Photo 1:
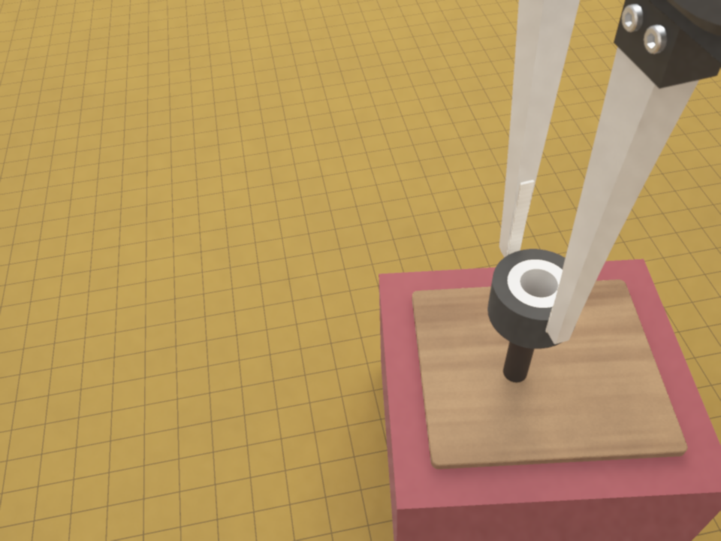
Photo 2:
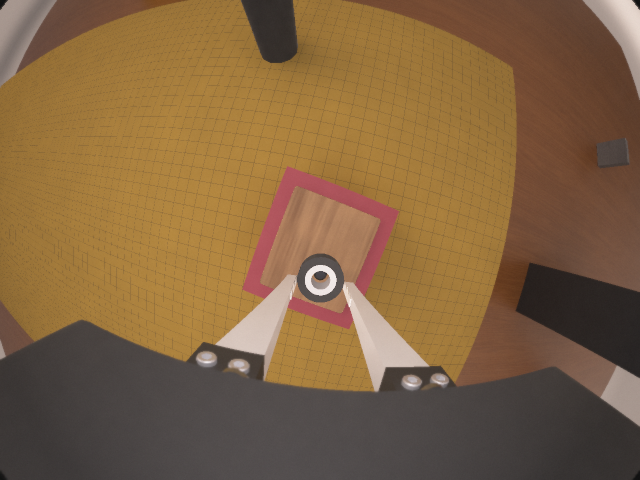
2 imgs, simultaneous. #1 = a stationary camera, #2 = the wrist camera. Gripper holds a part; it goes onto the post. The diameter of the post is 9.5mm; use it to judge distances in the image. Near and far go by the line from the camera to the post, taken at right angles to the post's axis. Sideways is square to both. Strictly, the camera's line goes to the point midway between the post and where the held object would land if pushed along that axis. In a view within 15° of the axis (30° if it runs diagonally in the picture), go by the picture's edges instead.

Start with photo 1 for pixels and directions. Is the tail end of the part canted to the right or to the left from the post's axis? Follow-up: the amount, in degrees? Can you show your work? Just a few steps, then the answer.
Leading end at (531,313)
10 mm back along its center line: (535,296)
If it were straight, that would be at (535,296)
The difference has a component of 0.1 px to the left
At about 3.03 px/mm, that's 0.1 / 3.03 = 0.0 mm
Its tail end leans asin(0.0 / 10) = 0° that way
Answer: 0 degrees
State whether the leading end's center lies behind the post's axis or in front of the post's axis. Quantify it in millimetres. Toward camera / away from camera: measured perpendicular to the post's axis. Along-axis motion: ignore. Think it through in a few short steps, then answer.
Photo 1: leading end at (531,313), post at (529,316)
Photo 2: leading end at (320,274), post at (320,274)
Let g be the gap along the axis, d the offset away from photo 1's camera, and s the offset to the right in photo 1
s ≈ 0.4 mm
In photo 1 it looks 1.2 mm out along the axis: 0.61 g + 0.79 d = 1.2
In photo 2 it looks -0.2 mm out along the axis: 0.23 g - 0.71 d - 0.67 s = -0.2
Solving: g = 1.5 mm, d = 0.4 mm
Answer: 0.4 mm behind
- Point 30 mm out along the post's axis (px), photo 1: (543,261)
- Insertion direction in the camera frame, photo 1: [0.04, 0.65, 0.76]
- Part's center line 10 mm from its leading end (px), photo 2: (320,277)
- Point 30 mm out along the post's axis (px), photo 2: (320,286)
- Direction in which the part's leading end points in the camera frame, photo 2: [-0.01, -0.09, 1.00]
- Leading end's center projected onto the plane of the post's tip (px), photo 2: (320,273)
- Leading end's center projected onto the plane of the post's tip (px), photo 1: (530,316)
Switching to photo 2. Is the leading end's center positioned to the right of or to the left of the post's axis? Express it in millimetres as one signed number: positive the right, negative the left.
0.0
